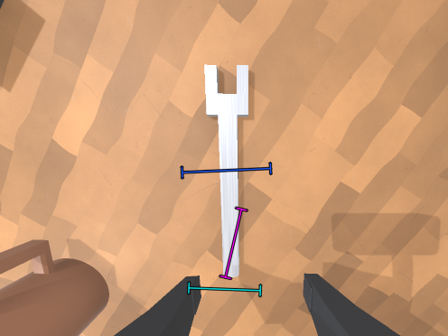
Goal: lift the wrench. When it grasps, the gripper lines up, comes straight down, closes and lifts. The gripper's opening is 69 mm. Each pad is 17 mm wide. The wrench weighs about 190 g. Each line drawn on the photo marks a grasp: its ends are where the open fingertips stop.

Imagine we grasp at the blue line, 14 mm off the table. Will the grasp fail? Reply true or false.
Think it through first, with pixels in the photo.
Open fingertips: [182, 172] and [270, 168]
Way in: clear.
Between the pads: nothing. They close 6 mm short of it.
Answer: true
